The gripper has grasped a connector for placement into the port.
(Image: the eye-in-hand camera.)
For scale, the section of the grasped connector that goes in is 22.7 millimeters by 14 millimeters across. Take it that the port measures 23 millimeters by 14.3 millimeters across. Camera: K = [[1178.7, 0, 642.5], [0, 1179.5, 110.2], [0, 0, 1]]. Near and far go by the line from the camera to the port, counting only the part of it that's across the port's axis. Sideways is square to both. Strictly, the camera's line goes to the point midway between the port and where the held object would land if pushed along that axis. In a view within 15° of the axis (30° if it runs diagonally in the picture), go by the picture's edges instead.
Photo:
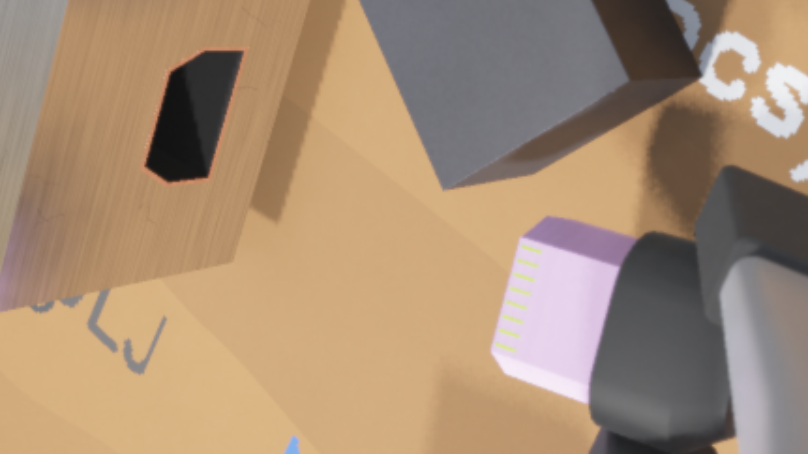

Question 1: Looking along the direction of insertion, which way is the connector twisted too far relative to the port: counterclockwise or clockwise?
clockwise
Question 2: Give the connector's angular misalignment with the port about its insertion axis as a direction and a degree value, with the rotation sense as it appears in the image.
clockwise 11 deg
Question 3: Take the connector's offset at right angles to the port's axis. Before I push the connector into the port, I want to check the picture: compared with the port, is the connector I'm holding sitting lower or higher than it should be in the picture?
higher
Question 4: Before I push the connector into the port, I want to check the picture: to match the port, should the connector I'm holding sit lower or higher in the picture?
lower
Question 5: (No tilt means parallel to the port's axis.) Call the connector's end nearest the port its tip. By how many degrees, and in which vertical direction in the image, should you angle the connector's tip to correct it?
10° up
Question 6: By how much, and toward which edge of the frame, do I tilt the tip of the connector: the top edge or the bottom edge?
10° toward the top edge
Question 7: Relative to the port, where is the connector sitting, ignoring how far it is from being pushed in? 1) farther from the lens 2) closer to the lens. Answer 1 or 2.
1
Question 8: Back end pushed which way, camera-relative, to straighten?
Away from the camera.
